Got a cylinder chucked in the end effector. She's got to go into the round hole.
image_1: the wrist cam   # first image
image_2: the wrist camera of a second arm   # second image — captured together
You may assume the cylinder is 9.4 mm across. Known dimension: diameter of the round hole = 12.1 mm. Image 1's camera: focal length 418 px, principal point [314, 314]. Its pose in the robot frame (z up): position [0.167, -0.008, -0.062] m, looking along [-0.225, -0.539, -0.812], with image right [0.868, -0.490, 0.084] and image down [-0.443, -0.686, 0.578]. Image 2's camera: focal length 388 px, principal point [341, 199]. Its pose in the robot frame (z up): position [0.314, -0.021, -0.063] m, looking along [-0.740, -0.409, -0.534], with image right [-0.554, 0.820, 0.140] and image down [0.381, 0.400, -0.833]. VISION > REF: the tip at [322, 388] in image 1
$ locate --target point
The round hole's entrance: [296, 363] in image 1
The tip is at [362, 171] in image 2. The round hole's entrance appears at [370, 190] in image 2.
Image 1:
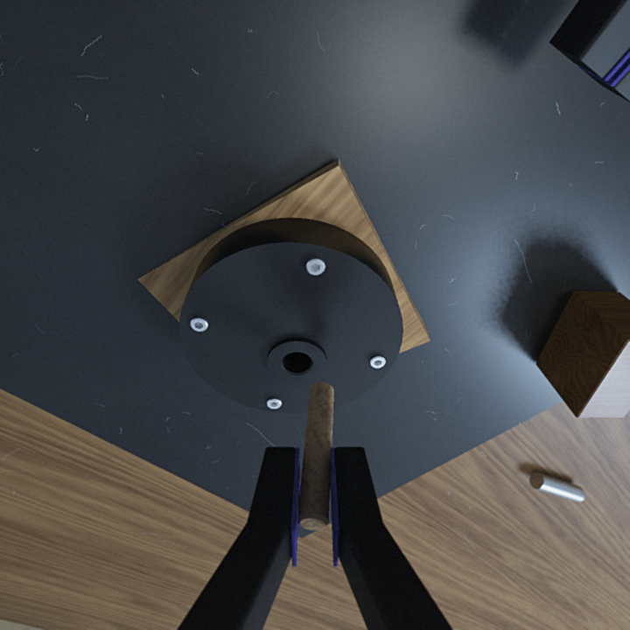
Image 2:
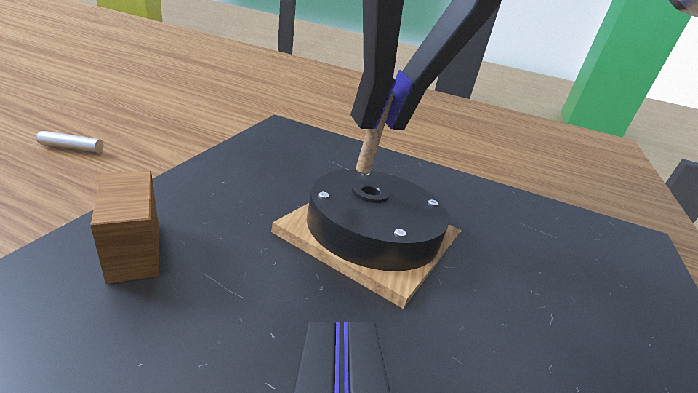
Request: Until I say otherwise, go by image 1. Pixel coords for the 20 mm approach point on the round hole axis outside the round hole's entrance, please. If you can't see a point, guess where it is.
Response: [296, 401]
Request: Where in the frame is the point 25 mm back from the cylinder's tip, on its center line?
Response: [318, 444]
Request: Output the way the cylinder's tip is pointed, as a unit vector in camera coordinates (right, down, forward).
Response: [0.07, -0.62, 0.78]
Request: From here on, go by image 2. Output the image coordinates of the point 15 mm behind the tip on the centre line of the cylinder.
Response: [369, 149]
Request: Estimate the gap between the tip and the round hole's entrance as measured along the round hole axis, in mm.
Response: 14.1
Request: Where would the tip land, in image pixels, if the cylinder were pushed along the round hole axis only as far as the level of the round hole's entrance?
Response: [358, 191]
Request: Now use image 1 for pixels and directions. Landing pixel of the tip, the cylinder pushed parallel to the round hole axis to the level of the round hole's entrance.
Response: [320, 363]
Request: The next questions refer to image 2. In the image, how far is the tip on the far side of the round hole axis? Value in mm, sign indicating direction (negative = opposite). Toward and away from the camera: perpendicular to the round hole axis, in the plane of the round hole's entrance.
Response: -6.1
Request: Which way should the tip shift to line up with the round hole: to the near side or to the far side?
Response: Far side
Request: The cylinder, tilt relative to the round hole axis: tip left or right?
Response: Left
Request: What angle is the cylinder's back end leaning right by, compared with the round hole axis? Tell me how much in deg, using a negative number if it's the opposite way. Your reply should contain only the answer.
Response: 3
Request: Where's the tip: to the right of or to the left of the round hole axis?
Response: Left
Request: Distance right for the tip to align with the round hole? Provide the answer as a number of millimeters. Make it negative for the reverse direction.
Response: 7.9
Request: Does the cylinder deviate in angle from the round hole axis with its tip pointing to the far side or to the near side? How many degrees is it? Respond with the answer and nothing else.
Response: 4° to the near side
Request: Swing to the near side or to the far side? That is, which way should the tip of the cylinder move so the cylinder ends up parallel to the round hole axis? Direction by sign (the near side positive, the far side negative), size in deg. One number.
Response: -4
